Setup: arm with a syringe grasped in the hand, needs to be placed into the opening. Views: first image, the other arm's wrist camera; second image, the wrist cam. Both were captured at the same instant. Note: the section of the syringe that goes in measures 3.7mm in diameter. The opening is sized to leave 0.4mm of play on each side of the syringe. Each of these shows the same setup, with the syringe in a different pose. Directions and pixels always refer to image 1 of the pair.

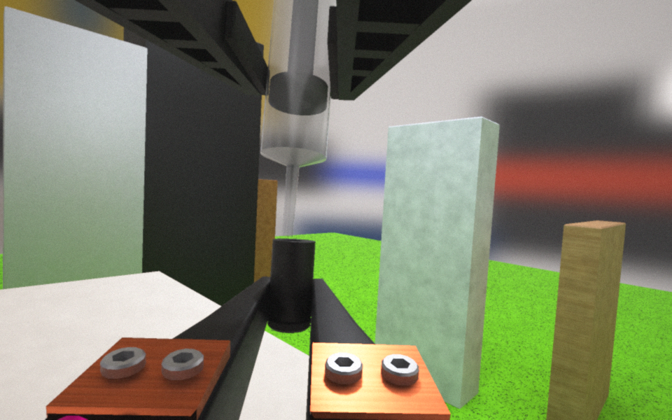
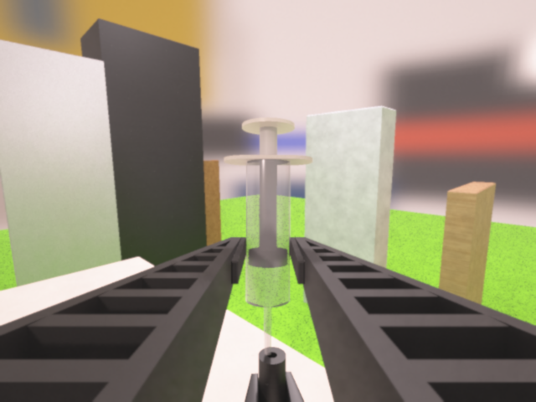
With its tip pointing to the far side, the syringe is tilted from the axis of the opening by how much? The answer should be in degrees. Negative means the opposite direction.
-5
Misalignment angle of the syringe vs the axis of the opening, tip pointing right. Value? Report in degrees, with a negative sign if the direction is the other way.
-1
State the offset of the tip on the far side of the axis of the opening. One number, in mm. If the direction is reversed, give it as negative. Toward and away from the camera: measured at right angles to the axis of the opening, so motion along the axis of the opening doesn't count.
0.0
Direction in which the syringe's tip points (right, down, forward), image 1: [-0.06, 0.99, -0.10]
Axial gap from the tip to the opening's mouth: 1.0 mm

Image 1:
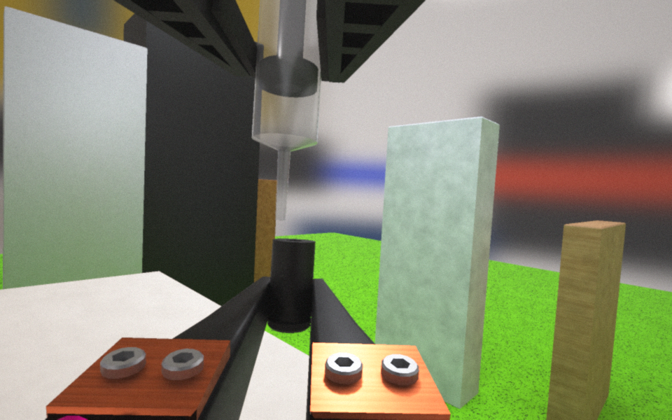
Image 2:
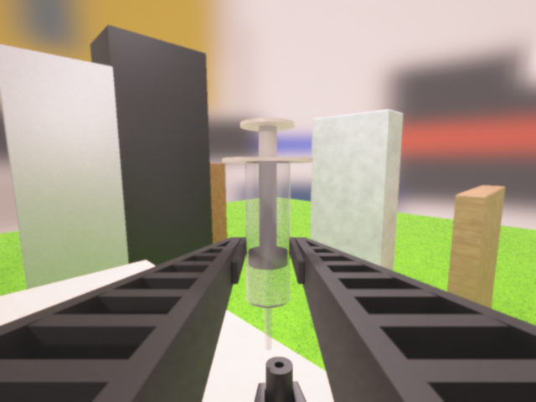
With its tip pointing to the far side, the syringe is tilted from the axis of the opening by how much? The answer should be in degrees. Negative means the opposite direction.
0
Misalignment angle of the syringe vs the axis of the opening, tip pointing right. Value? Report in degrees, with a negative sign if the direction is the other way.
0
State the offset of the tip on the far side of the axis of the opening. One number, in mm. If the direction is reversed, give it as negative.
3.6
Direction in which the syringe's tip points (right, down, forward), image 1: [-0.06, 1.00, -0.01]
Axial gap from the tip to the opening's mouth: 5.6 mm

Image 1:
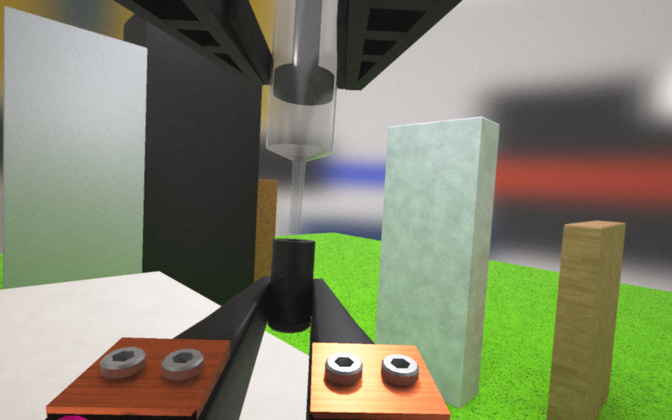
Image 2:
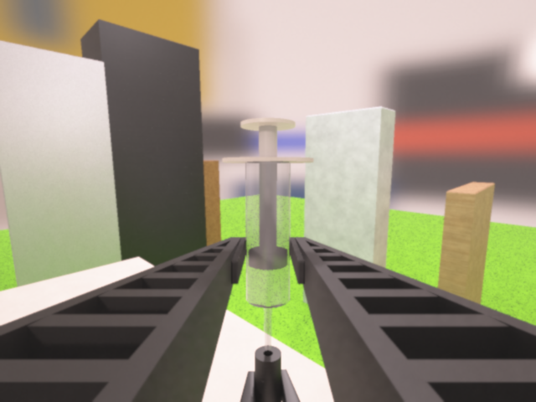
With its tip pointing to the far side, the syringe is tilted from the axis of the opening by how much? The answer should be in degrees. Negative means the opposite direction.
0
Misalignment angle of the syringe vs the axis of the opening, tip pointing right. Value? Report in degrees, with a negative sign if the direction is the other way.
0
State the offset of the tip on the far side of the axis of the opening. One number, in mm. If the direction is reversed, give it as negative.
0.0
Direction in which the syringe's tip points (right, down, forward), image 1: [-0.06, 1.00, -0.01]
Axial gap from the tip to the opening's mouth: 2.4 mm

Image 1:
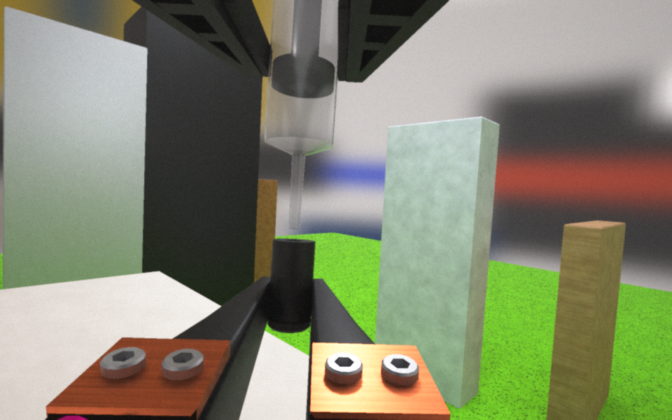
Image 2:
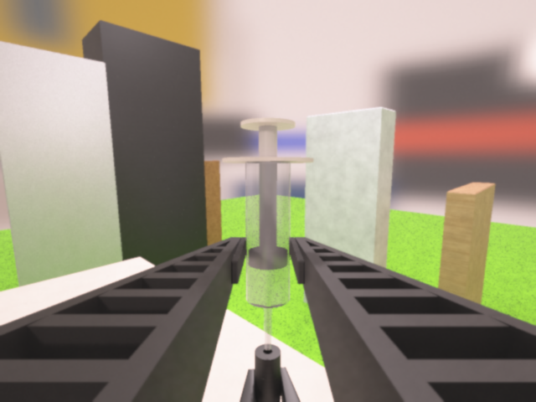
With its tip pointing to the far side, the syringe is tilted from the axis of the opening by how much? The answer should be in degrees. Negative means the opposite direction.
0
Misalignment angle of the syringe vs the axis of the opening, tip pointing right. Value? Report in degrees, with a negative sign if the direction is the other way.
0
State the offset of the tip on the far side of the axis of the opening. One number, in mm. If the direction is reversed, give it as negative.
-3.2
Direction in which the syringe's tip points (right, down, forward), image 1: [-0.06, 1.00, -0.01]
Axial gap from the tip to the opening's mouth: 3.6 mm

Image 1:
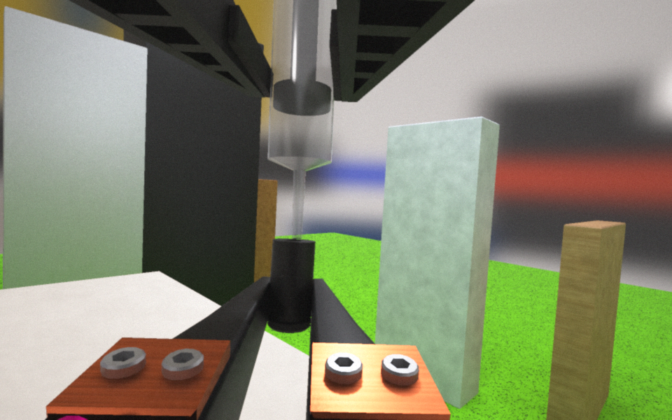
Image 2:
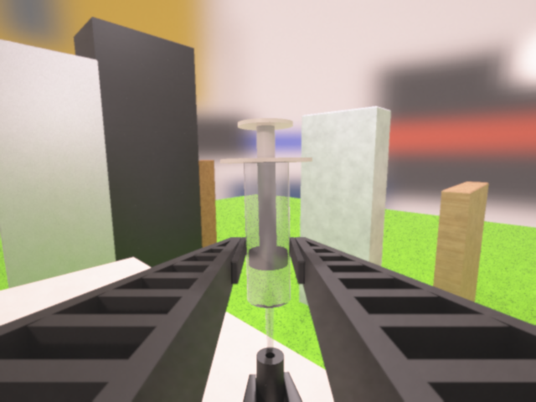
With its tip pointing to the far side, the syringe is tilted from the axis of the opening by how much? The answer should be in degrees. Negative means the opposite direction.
1
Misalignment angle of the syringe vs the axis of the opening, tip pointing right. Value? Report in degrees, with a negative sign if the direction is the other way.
1
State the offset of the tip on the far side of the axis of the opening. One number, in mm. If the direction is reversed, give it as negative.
5.9
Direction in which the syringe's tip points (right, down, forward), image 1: [-0.04, 1.00, 0.01]
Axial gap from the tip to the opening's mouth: 0.2 mm

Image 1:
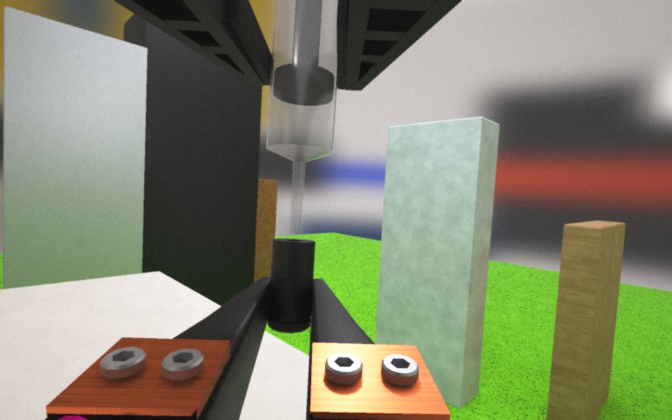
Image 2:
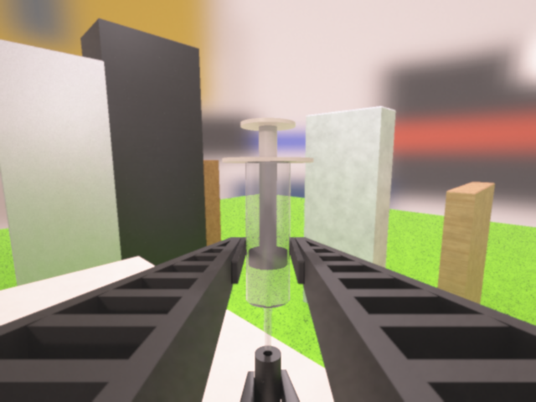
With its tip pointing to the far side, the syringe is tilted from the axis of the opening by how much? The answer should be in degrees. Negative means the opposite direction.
0
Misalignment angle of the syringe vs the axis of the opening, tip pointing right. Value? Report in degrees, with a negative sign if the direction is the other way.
0
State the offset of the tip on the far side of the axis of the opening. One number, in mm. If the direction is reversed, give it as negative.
0.1
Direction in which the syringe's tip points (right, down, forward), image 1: [-0.06, 1.00, -0.01]
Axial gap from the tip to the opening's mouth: 2.4 mm
